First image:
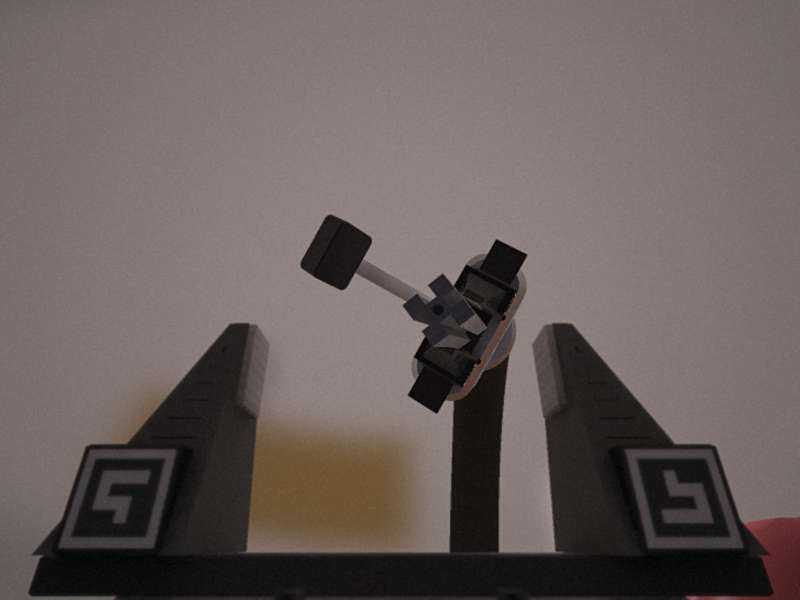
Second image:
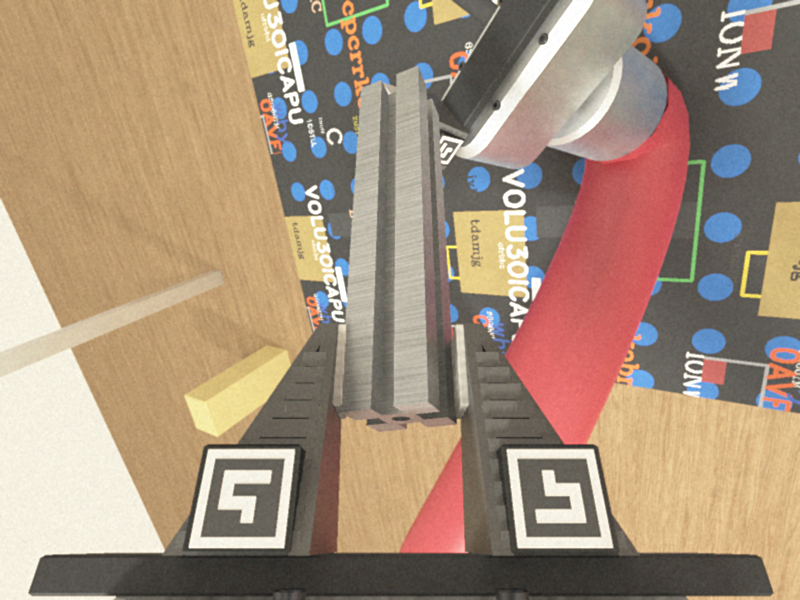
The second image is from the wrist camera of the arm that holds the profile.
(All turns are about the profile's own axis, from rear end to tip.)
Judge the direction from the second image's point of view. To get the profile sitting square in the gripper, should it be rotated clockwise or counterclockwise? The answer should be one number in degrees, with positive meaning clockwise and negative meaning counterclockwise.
23
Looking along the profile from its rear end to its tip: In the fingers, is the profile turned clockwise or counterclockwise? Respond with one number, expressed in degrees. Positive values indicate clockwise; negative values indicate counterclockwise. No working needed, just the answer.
-23
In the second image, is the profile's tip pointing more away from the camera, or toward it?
away
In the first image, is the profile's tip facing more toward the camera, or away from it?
toward
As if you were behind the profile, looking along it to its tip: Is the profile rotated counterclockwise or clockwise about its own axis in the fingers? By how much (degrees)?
counterclockwise, 23 degrees
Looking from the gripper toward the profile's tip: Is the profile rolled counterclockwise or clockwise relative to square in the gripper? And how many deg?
counterclockwise, 23 degrees
